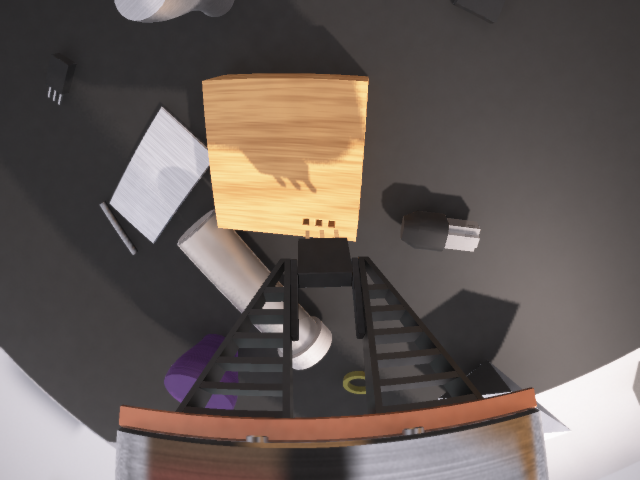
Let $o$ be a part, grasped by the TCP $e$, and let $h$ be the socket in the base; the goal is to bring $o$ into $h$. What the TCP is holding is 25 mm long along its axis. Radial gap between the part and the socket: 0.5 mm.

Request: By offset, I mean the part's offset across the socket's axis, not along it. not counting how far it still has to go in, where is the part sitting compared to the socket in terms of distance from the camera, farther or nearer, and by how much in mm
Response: nearer, 4.0 mm

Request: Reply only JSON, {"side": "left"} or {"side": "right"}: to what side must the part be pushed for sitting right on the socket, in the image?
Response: {"side": "left"}

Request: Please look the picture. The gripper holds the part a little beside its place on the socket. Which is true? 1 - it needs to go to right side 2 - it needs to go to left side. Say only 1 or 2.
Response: 2

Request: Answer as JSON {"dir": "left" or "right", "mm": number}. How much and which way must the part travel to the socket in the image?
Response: {"dir": "left", "mm": 2.1}

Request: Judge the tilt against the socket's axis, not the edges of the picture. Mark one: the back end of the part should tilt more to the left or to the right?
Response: left
